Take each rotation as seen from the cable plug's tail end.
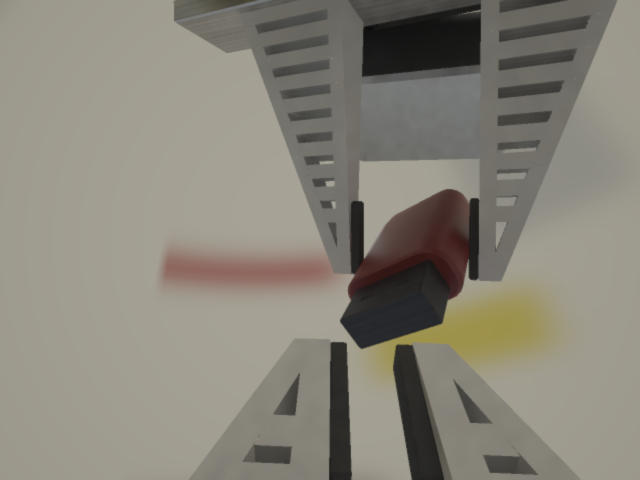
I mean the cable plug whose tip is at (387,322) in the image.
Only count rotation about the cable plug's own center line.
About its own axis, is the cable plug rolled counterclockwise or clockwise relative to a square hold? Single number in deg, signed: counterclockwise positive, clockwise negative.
-28
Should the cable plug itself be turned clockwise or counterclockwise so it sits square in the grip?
Counterclockwise
